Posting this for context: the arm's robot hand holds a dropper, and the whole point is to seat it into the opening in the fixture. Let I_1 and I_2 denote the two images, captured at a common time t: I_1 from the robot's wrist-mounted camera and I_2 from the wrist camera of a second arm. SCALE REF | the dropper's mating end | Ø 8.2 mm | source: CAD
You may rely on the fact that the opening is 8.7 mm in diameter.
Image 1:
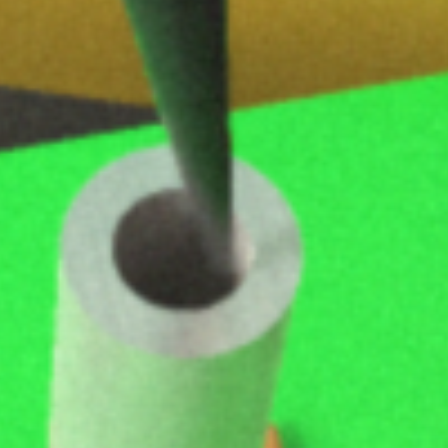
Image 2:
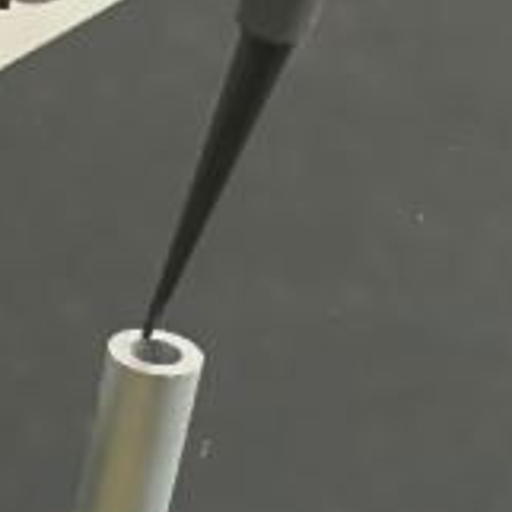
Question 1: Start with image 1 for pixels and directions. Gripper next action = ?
Tilt the dropper's top 9° right, pivoting on its tip. Move the dropper 2.6 mm left and 1.2 mm farther from the camera. Then guide it straight in.
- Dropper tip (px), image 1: (222, 263)
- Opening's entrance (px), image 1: (181, 249)
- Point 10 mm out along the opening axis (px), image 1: (192, 167)
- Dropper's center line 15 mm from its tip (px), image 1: (200, 139)
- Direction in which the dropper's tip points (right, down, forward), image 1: [0.15, 0.50, 0.85]
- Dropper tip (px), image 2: (145, 337)
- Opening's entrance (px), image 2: (155, 351)
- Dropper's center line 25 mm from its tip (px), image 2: (202, 196)
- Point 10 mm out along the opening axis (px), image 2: (168, 294)
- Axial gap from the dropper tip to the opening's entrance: 1.2 mm
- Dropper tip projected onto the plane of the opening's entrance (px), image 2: (144, 343)
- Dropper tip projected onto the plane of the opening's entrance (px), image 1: (220, 272)

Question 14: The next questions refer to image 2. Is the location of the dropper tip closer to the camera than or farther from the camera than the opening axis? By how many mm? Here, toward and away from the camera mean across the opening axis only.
2.0 mm farther

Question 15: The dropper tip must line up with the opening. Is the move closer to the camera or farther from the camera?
Closer
